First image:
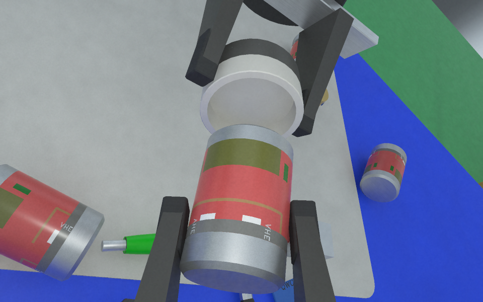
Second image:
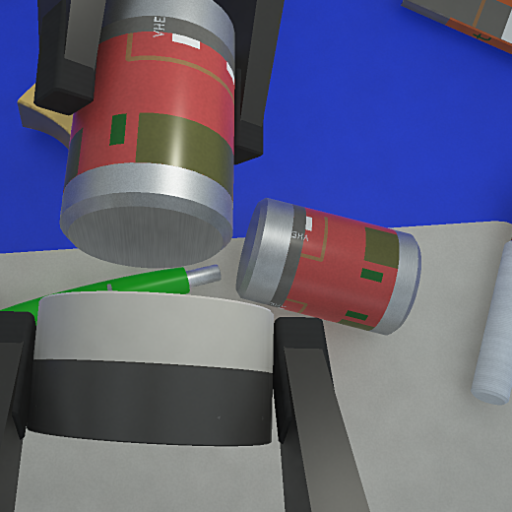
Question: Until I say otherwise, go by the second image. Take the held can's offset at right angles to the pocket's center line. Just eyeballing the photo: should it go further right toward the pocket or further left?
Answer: It should go further right.

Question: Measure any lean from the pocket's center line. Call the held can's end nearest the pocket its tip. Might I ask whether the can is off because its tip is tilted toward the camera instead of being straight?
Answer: Yes

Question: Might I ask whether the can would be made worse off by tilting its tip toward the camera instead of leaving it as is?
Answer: Yes

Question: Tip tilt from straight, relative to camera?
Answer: 11° toward the camera.

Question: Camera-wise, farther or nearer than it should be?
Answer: Farther

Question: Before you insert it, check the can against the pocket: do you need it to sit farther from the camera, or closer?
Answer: Closer

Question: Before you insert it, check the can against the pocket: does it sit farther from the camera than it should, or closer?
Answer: Farther
